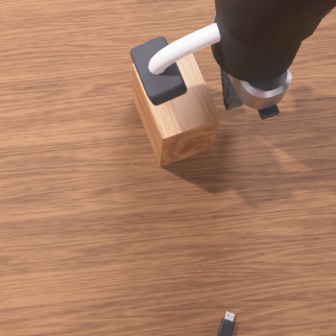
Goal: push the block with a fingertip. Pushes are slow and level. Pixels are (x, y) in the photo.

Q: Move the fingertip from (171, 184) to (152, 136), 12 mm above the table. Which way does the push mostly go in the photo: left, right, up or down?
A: up

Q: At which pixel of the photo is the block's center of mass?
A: (173, 108)

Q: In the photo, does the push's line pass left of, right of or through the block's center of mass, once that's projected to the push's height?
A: Left of it

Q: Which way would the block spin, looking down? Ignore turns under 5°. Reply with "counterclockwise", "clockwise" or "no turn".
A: clockwise
